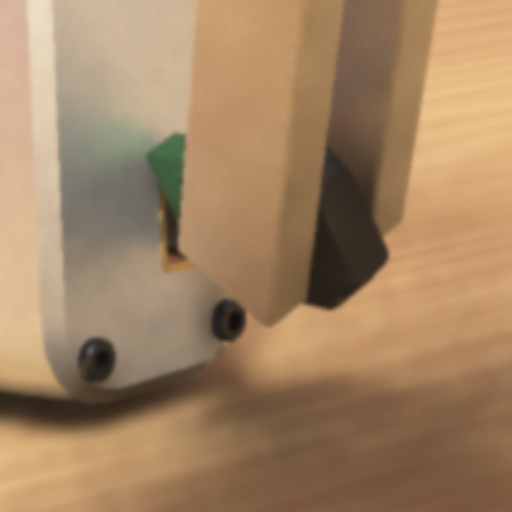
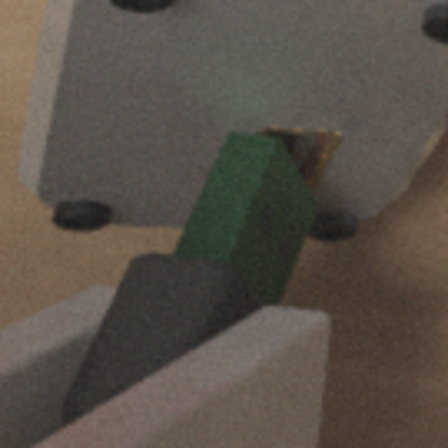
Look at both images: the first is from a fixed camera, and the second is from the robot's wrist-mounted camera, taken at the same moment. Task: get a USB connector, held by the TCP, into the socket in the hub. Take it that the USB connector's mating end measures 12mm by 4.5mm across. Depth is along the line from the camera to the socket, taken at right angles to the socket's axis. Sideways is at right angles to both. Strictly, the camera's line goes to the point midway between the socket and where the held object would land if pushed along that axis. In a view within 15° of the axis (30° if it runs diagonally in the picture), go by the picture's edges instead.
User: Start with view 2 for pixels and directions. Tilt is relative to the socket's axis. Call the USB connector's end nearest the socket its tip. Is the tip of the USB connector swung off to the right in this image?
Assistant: Yes.

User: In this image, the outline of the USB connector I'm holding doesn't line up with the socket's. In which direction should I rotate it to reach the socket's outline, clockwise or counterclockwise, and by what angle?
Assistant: Clockwise, 27°.

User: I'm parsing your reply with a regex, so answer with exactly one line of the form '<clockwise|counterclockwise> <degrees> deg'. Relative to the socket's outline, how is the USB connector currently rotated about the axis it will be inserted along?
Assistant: counterclockwise 27 deg

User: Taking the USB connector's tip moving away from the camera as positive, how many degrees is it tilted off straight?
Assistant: 2°

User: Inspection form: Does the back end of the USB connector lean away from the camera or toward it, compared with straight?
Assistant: The back end leans 2° toward the camera.

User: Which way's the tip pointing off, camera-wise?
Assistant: Away from the camera.

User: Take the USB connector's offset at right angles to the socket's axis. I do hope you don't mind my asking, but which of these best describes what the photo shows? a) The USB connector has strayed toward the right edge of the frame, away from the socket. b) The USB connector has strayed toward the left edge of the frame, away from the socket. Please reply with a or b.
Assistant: b

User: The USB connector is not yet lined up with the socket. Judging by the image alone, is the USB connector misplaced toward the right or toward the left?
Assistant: Toward the left

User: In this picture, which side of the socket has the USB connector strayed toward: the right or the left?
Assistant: It has strayed toward the left.

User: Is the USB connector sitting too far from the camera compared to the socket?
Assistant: No

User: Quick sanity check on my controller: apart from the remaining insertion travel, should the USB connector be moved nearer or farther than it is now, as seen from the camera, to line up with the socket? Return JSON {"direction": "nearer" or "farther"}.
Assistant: {"direction": "farther"}
